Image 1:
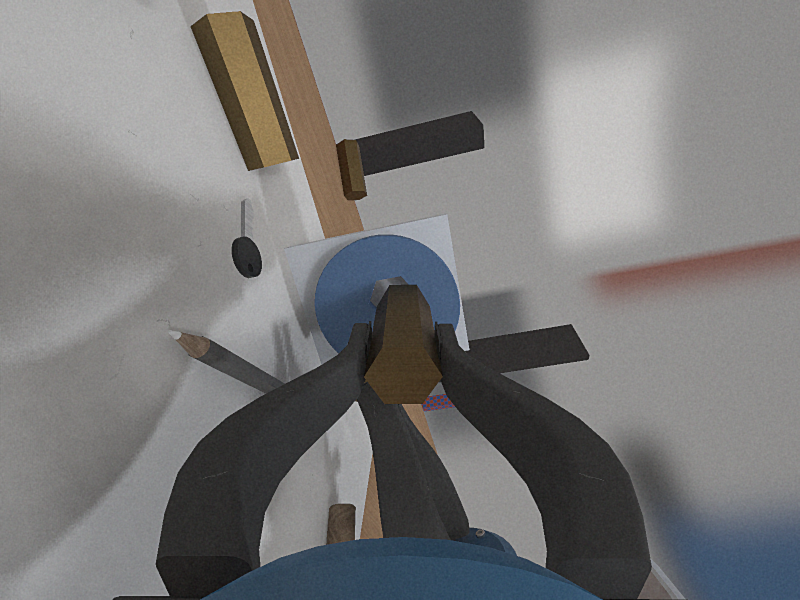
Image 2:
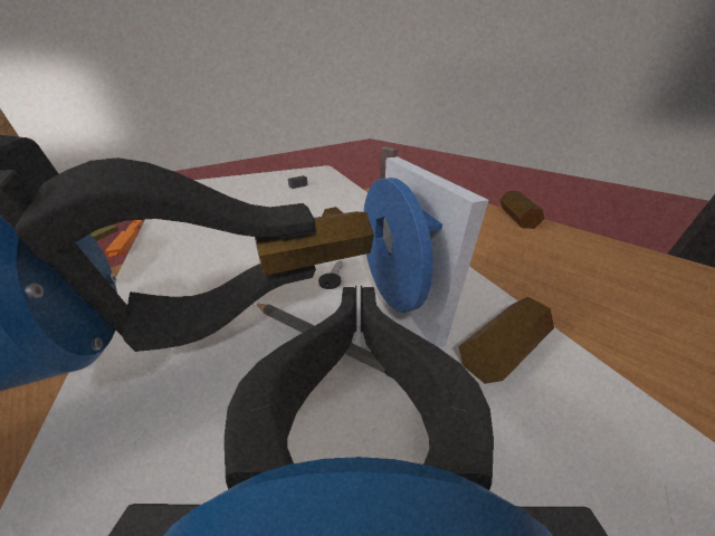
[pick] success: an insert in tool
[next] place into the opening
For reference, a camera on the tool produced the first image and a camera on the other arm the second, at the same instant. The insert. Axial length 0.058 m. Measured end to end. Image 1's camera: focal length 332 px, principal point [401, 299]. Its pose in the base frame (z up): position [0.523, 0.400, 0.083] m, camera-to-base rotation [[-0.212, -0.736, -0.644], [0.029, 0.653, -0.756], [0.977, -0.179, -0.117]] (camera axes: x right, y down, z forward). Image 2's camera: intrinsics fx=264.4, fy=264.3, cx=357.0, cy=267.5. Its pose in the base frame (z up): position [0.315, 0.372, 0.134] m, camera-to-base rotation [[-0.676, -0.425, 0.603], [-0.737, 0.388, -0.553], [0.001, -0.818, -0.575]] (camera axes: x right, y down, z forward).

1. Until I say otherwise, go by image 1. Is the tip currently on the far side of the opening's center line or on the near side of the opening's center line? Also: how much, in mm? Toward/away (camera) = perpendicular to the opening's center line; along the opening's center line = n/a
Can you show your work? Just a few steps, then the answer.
Image 1: tip at [403, 306], opening at [393, 299]
Image 2: tip at [363, 231], opening at [383, 237]
Let g be the gap along the axis, d the offset away from image 1's camera, and s the offset to the right in image 1
s ≈ 5.9 mm
In image 1 it looks 2.2 mm out along the axis: 0.33 g + 0.94 d - 0.05 s = 2.2
In image 2 it looks 10.5 mm out along the axis: 0.92 g - 0.23 d - 0.31 s = 10.5
Solving: g = 12.9 mm, d = -1.9 mm
=> near side, 1.9 mm
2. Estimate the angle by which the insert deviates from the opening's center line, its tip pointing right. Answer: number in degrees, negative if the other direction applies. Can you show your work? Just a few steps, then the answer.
Tip at [403, 306]
50 mm back along its center line: [403, 362]
If it were straight, that would be at [396, 354]
The difference has a component of 8.5 px right
At about 2.79 px/mm, that's 8.5 / 2.79 = 3.0 mm
Its rear end leans asin(3.0 / 50) = 3° that way, so its tip points left
=> -3
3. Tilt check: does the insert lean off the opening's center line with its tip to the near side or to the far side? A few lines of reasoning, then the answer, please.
If it were straight, the insert would be seen about 20° from end-on
It's seen about 24° from end-on
Its rear end leans 24 - 20 = 4° to the far side, so its tip points to the near side
=> near side
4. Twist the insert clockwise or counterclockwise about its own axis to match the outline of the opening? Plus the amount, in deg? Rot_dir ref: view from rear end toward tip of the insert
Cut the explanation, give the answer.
counterclockwise, 11°
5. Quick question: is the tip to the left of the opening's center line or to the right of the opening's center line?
right
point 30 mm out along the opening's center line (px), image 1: [387, 320]
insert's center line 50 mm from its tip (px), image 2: [275, 247]
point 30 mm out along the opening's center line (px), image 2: [335, 245]
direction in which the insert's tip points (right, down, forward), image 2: [0.91, -0.21, 0.36]
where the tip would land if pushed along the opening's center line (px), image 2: [384, 228]
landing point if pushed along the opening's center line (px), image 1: [404, 298]
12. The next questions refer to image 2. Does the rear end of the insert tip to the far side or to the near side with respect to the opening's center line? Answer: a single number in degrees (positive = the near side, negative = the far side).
5
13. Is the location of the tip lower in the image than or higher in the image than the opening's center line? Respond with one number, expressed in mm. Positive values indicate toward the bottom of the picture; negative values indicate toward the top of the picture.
-5.1
